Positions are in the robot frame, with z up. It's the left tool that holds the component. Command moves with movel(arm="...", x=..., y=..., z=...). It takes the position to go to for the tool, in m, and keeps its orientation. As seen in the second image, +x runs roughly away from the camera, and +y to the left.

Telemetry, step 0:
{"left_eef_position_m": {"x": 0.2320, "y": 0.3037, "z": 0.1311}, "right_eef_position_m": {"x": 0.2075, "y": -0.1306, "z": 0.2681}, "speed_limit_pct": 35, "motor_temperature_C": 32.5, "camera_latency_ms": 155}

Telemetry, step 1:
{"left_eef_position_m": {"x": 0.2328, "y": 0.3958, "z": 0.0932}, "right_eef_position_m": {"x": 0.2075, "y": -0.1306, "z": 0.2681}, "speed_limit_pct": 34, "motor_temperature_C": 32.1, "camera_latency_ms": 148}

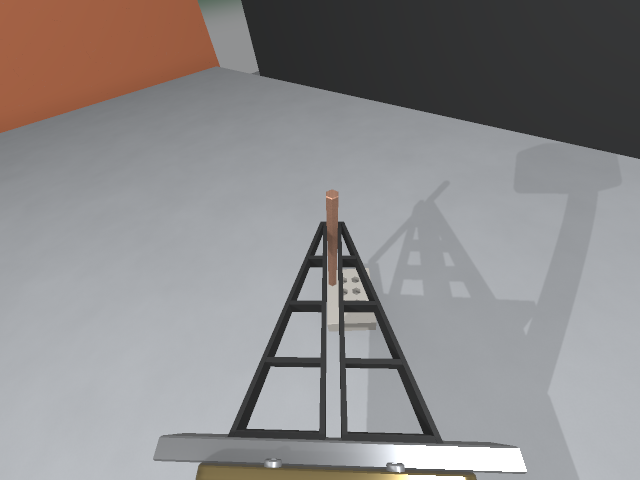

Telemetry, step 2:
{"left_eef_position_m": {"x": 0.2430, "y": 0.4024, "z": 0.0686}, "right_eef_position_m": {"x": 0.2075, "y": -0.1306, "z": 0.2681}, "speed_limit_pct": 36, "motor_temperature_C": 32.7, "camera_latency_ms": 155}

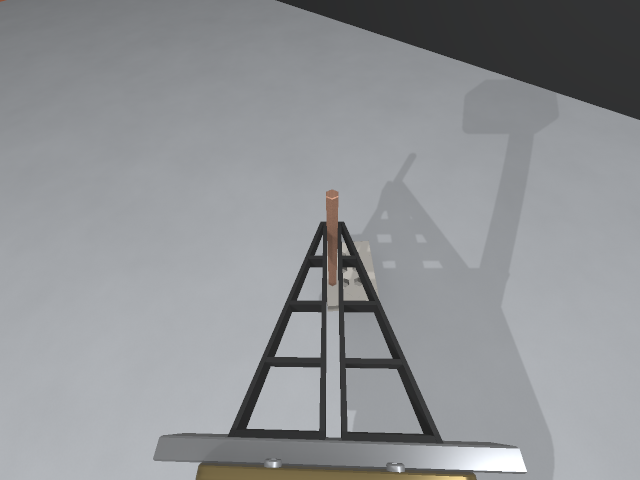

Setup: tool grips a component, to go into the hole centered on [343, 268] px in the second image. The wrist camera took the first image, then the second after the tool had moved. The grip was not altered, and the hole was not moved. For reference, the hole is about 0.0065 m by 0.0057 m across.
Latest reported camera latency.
155 ms
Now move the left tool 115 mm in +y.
movel(arm="left", x=0.2430, y=0.5174, z=0.0686)
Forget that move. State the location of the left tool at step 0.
{"x": 0.2320, "y": 0.3037, "z": 0.1311}
